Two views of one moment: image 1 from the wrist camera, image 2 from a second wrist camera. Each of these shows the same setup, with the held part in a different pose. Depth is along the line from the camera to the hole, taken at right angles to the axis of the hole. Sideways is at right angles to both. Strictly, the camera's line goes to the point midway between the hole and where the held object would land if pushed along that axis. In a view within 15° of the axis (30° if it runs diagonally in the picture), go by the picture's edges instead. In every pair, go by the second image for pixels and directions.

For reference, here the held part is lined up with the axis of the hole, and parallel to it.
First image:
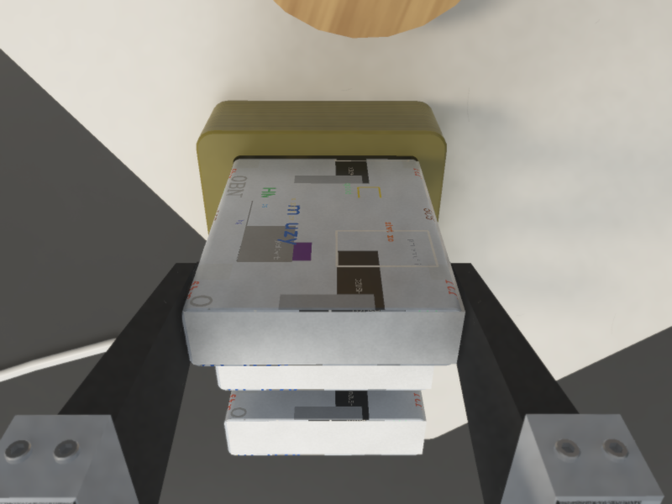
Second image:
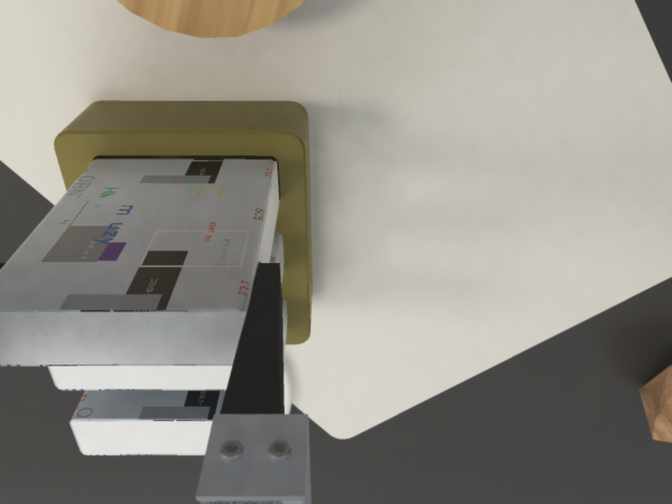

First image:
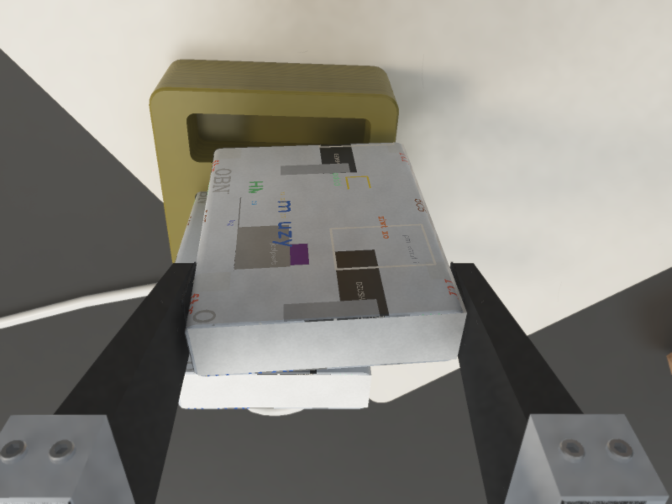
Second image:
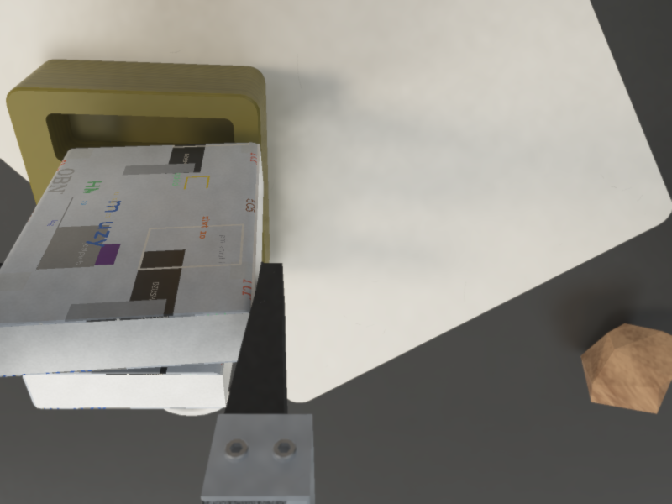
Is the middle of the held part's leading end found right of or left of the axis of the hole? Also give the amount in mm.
Right, 13.2 mm
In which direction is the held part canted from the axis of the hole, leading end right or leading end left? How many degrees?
Left, 4°
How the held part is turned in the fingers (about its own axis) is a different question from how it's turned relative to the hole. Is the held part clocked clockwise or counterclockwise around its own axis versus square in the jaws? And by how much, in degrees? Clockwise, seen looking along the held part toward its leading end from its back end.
0°
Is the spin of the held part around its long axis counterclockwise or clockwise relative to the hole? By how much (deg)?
Counterclockwise, 2°
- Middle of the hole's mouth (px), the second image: [143, 140]
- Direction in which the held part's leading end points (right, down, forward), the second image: [-0.09, -0.62, 0.78]

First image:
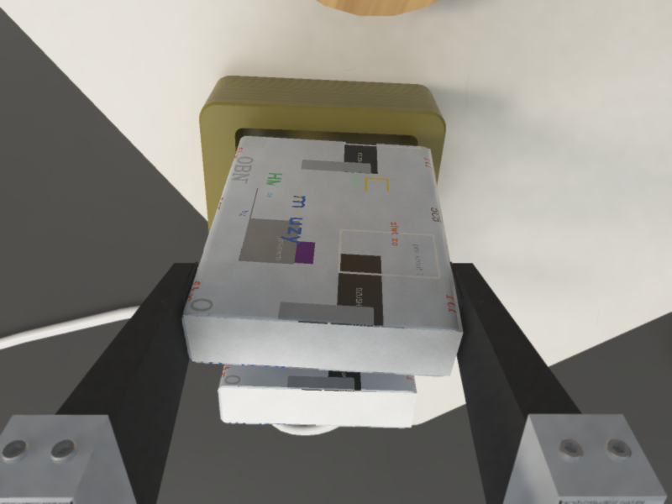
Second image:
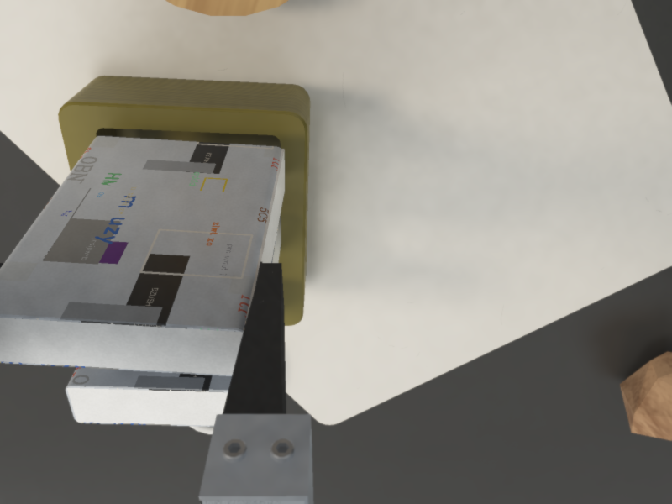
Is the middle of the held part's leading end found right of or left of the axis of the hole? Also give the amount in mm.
Right, 1.8 mm
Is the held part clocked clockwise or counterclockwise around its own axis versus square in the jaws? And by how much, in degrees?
Clockwise, 2°
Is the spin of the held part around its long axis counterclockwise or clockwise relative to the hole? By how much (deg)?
0°
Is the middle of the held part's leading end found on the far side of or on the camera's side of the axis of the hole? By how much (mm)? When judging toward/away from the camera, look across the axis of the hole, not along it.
Camera's side, 3.1 mm
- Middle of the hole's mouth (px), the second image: [190, 156]
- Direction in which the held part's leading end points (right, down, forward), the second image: [0.04, -0.65, 0.76]

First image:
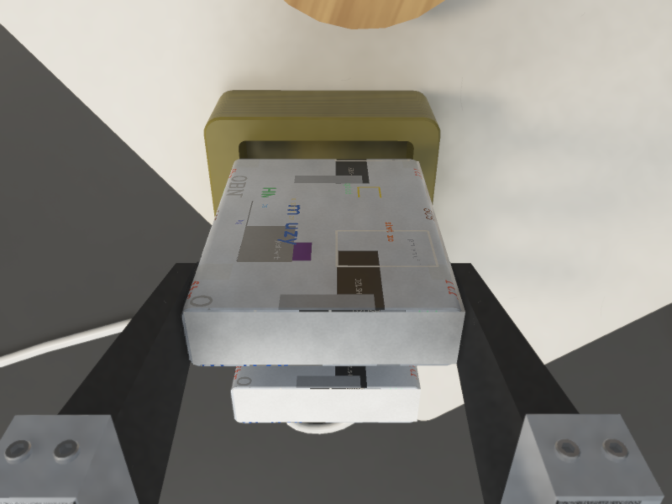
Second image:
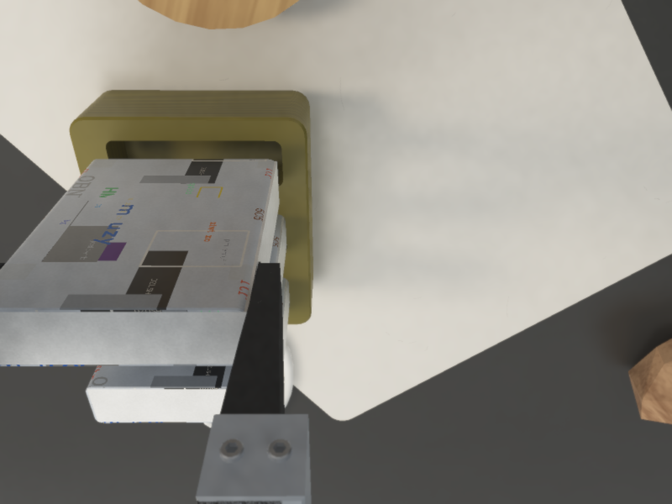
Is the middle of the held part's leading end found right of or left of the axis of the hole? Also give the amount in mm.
Left, 0.1 mm
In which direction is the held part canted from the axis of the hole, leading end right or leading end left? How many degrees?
0°
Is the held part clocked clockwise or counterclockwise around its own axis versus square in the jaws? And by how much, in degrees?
0°
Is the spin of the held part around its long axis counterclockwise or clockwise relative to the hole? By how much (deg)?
0°
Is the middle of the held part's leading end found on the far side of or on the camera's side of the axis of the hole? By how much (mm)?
Camera's side, 0.2 mm
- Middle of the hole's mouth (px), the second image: [196, 164]
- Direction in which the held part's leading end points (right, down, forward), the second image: [-0.01, -0.55, 0.84]

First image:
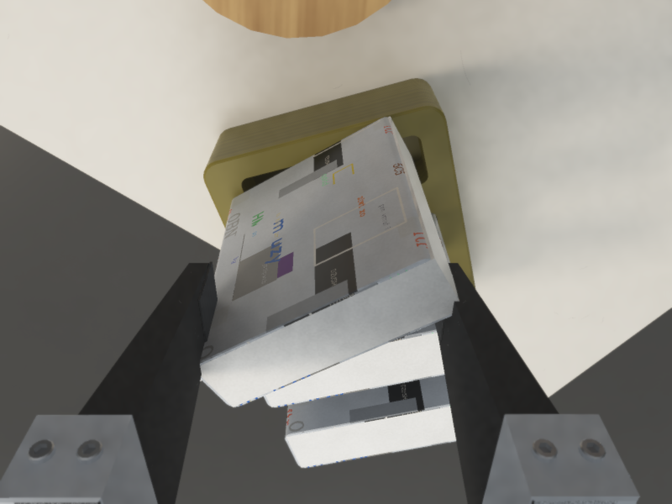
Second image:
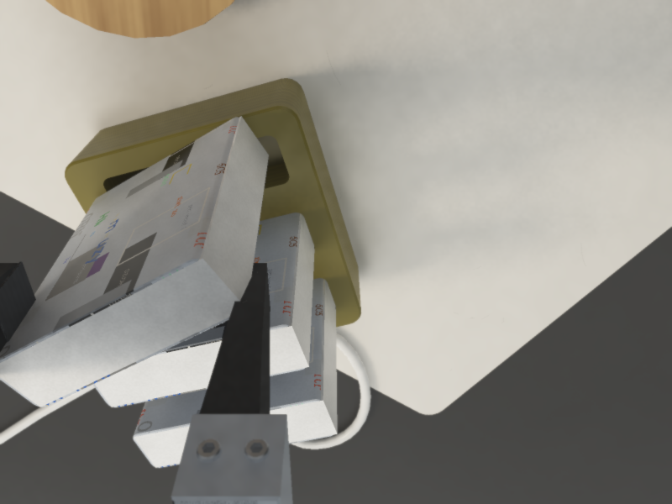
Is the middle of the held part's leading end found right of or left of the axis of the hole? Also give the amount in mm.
Left, 6.2 mm
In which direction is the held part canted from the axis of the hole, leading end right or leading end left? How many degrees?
Left, 2°
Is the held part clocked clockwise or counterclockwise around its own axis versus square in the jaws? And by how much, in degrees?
Counterclockwise, 30°
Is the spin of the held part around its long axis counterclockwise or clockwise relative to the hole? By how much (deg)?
Counterclockwise, 14°
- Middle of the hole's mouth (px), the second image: [196, 181]
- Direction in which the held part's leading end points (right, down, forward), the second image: [-0.04, -0.56, 0.83]

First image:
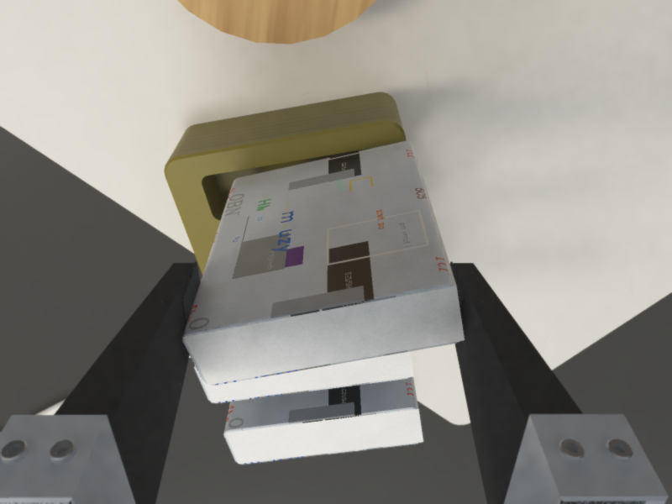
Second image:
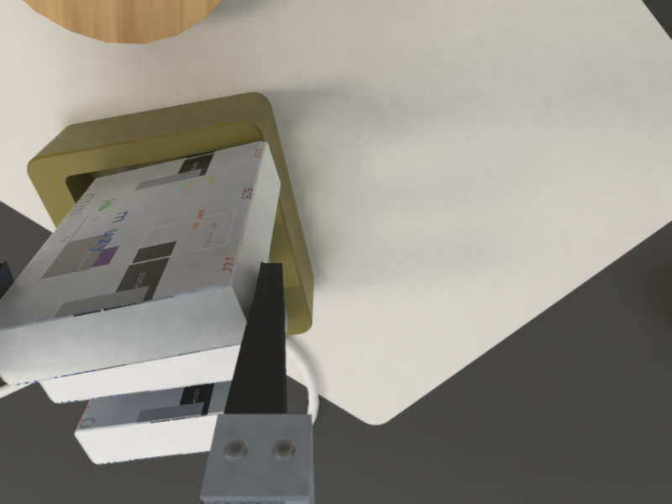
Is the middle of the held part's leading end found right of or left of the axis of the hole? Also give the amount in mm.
Right, 9.4 mm
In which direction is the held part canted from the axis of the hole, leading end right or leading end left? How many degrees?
0°
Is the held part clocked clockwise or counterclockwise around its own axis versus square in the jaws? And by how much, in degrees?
Counterclockwise, 14°
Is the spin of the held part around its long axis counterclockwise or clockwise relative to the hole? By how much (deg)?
Counterclockwise, 3°
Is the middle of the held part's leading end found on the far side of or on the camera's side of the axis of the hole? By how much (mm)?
Camera's side, 10.2 mm
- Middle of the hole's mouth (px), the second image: [158, 185]
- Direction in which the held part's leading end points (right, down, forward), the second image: [-0.01, -0.55, 0.84]
